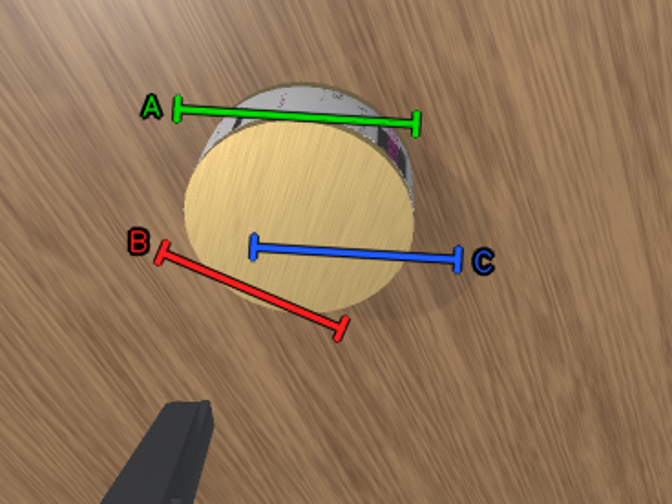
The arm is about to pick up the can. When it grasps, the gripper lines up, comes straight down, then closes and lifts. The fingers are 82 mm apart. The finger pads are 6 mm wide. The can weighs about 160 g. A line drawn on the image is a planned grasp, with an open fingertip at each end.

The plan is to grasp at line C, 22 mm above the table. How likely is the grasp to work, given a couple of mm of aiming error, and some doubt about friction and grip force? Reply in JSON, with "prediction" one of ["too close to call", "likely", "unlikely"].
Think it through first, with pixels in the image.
Open fingertips: (253, 247) and (457, 259)
Way in: a finger hits the can at (244, 271).
Answer: {"prediction": "unlikely"}
